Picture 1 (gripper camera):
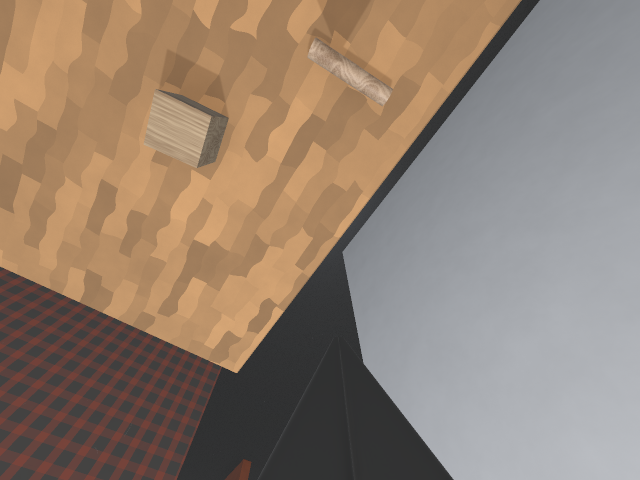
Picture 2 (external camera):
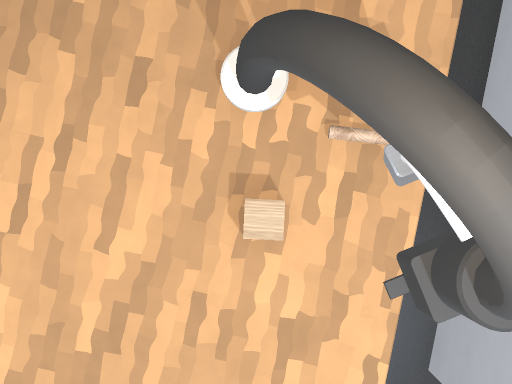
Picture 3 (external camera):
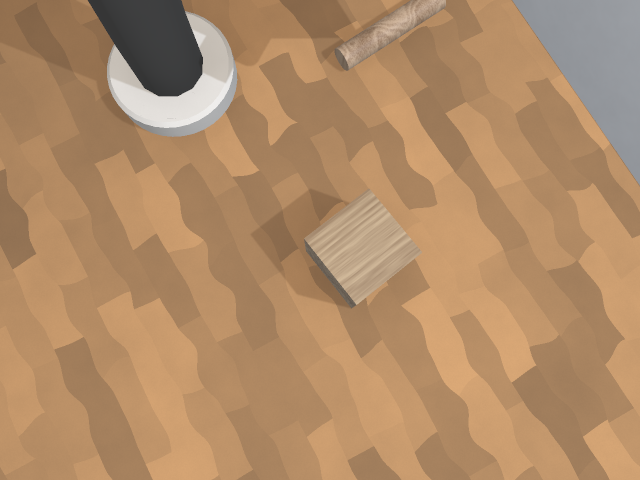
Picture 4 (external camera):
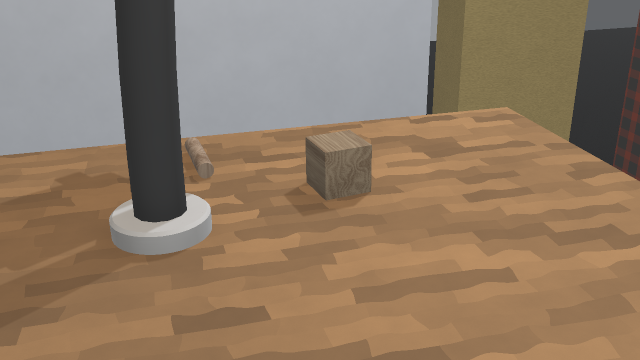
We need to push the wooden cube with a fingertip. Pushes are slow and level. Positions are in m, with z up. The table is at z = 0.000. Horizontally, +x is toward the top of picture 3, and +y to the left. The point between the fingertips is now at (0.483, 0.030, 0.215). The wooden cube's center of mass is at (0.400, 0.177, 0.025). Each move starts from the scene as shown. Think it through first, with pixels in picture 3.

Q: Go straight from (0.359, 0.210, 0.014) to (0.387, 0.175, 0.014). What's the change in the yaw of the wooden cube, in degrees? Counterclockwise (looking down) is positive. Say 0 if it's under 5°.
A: Center of mass: (359, 251)
Path: (309, 314) to (362, 272)
Looking along the push, its line passes 0.011 m right of the center of mass.
Pushing on the right turns it counterclockwise.
Answer: 31

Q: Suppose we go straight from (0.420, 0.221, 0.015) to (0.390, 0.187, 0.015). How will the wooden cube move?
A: Center of mass: (359, 251)
Path: (294, 224) to (343, 268)
Looking along the push, its line passes 0.014 m right of the center of mass.
Pushing on the right turns it counterclockwise.
Answer: It slides, and turns counterclockwise by about 35° (seen from above).
